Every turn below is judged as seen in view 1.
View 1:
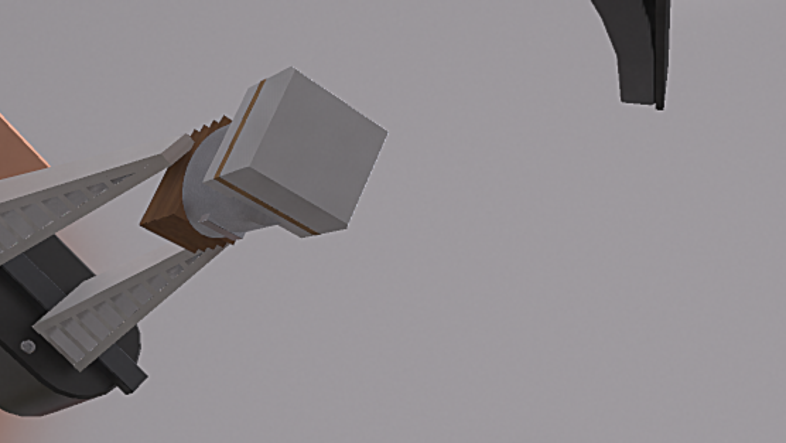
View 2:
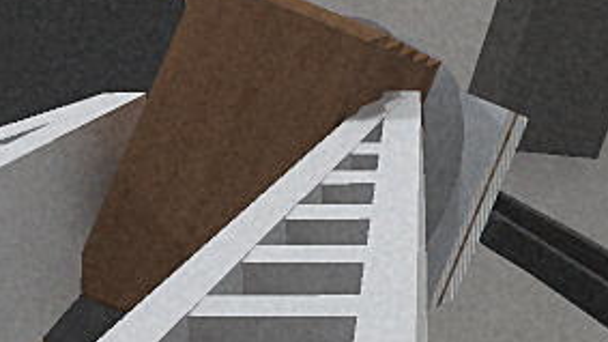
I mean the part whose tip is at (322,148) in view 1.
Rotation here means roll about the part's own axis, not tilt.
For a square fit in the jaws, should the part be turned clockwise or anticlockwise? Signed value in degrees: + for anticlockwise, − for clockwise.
-22
